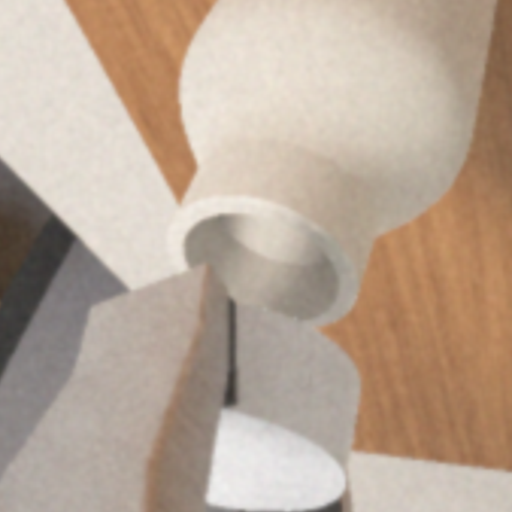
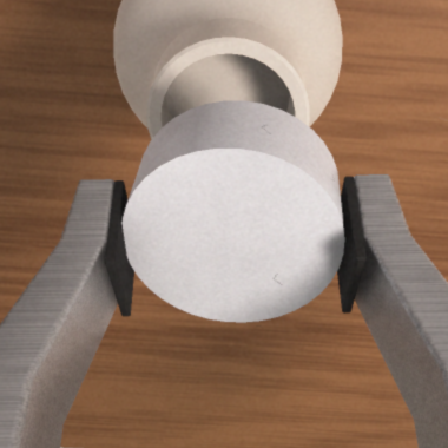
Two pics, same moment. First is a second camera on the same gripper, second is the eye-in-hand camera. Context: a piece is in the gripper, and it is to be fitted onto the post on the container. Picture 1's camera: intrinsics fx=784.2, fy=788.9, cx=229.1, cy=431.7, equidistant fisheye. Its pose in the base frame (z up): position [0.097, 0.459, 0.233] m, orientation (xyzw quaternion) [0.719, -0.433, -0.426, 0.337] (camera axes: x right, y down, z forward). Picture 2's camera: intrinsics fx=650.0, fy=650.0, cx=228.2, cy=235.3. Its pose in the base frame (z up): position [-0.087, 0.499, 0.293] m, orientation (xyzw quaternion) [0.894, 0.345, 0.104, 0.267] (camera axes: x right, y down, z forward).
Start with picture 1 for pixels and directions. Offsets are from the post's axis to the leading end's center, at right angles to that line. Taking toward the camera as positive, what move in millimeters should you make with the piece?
-6 mm
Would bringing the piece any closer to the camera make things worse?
Yes
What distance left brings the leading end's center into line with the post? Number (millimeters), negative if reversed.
3
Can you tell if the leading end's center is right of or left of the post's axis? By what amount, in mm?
3 mm right
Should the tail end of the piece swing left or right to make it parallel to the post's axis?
Left
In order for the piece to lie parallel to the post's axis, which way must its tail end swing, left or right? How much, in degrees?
7° left
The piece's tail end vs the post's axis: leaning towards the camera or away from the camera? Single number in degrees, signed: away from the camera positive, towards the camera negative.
0
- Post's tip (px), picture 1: [259, 270]
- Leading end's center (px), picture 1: [239, 369]
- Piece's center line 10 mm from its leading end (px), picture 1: [228, 415]
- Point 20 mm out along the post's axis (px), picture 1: [230, 345]
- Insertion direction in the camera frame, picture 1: [0.32, -0.85, 0.41]
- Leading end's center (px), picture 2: [238, 190]
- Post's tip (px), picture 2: [228, 120]
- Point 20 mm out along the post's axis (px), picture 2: [228, 153]
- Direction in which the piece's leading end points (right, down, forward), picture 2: [0.08, -0.62, 0.78]
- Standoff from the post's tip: 27 mm
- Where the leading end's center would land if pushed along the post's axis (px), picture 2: [236, 141]
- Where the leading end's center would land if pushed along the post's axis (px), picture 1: [280, 262]
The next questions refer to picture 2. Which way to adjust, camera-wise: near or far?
Near.
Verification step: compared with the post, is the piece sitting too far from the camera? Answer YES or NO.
YES
